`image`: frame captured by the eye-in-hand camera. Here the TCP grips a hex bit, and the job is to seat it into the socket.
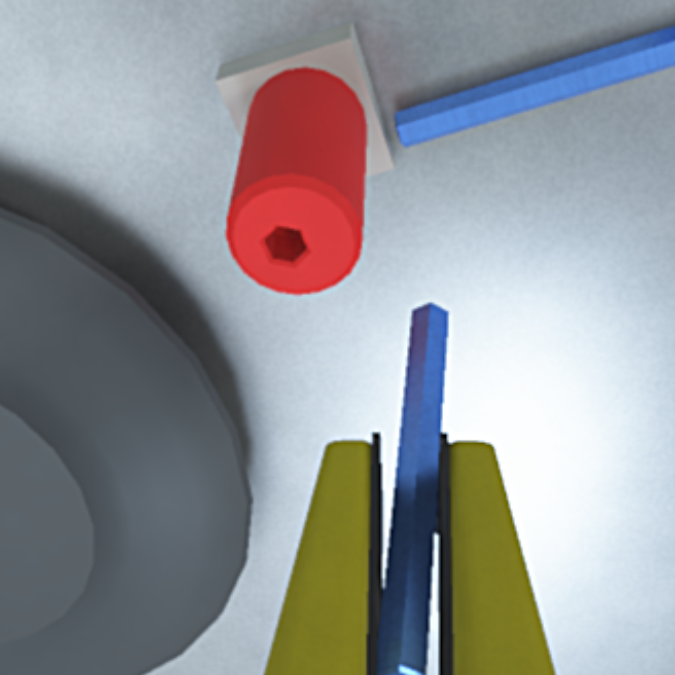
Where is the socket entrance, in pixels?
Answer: [285, 246]
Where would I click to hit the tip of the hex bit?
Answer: [430, 318]
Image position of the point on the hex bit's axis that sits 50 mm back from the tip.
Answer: [406, 603]
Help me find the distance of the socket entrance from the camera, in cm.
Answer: 15.8 cm
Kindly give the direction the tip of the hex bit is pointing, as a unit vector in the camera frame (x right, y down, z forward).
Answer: [0.06, -0.74, 0.67]
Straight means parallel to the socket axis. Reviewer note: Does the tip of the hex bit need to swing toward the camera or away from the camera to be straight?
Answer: The tip needs to swing 2° away from the camera.
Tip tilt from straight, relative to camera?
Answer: 2° toward the camera.
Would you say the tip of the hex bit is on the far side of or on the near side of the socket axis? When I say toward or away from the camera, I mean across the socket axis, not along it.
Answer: Far side
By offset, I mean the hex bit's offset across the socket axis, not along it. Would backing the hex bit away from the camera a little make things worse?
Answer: Yes
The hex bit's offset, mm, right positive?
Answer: 20.7 mm
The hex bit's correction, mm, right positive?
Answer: -20.7 mm
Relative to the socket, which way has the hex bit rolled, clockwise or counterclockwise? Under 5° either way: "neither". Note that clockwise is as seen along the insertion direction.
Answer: Clockwise
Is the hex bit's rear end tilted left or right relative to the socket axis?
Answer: Left
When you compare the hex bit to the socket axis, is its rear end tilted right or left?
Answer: Left
